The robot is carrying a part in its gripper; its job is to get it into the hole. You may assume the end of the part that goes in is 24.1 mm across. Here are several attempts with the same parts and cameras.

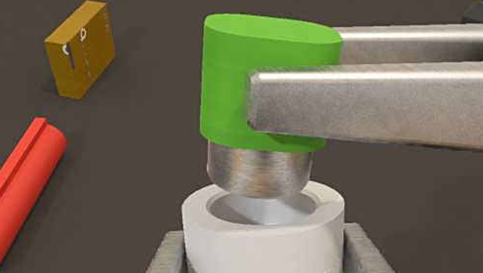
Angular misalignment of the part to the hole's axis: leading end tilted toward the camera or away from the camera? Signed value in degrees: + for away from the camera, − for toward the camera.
7
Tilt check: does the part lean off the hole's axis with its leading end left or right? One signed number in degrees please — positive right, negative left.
-7
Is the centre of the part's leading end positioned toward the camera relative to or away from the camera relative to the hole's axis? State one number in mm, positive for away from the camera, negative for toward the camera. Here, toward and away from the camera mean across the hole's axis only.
-8
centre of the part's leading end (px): (257, 176)
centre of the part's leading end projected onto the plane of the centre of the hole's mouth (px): (259, 213)

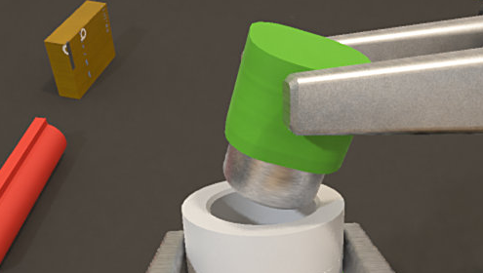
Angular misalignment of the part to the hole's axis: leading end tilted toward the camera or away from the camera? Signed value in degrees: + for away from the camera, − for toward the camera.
12
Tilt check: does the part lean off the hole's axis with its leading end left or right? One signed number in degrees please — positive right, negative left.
-17
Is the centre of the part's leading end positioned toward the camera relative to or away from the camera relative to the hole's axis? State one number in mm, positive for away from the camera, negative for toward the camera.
-3
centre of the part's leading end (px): (269, 181)
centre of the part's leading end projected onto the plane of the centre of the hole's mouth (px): (270, 205)

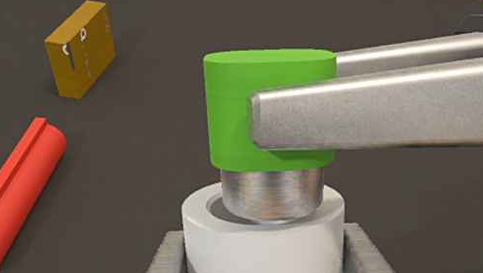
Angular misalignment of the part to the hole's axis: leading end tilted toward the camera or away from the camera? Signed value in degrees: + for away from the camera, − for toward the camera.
0
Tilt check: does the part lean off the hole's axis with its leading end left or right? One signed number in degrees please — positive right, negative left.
0
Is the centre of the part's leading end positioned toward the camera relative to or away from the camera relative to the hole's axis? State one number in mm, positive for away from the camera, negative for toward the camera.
-8
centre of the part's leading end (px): (273, 202)
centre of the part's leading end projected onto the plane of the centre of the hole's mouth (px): (273, 214)

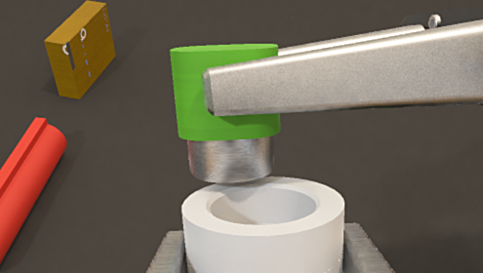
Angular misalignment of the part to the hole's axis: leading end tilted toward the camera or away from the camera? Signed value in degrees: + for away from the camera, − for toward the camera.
-2
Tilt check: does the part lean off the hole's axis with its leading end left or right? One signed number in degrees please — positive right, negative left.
0
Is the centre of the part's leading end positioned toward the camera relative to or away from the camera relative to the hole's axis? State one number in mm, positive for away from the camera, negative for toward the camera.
19
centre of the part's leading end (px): (232, 170)
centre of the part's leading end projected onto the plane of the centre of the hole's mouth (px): (233, 180)

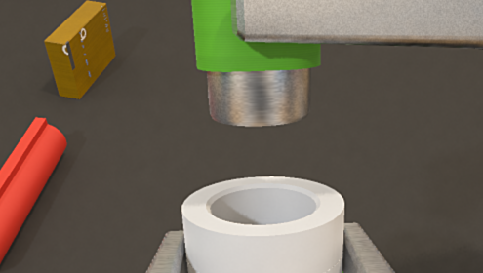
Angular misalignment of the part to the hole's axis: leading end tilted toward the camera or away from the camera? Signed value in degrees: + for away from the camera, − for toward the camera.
0
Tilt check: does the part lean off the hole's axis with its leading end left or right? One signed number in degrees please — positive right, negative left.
0
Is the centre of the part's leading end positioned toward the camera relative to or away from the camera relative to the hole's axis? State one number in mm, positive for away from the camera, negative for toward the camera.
0
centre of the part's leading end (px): (260, 115)
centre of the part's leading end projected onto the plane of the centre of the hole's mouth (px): (263, 202)

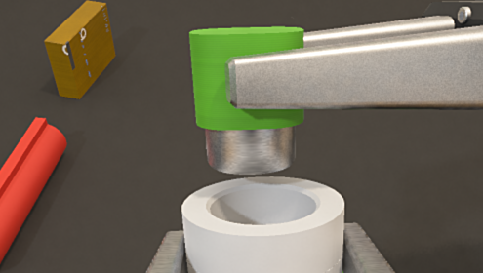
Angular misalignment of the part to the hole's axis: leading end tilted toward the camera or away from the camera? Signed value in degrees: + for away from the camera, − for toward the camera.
0
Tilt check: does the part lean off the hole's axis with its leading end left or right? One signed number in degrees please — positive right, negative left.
0
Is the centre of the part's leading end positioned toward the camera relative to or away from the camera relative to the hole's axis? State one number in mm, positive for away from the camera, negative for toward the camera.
13
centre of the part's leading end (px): (251, 161)
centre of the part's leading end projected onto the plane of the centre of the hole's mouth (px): (252, 186)

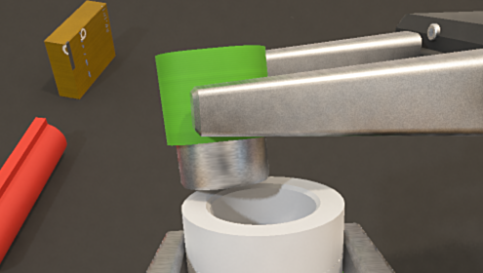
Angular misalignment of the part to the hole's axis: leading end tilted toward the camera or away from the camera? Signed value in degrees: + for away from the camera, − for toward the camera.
-10
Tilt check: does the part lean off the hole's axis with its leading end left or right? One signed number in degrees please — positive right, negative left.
3
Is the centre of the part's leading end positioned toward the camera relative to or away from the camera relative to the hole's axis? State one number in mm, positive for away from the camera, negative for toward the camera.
11
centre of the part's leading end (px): (226, 181)
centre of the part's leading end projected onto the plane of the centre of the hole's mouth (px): (226, 189)

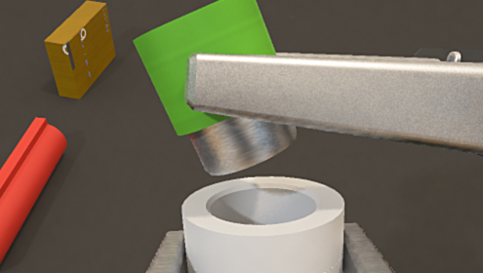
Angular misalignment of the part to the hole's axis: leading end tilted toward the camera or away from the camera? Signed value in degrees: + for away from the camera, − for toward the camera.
-3
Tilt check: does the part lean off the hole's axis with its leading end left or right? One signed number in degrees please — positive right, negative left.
21
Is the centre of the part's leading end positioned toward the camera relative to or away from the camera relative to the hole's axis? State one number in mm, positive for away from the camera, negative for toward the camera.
-2
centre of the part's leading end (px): (252, 154)
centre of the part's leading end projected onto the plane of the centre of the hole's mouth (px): (254, 205)
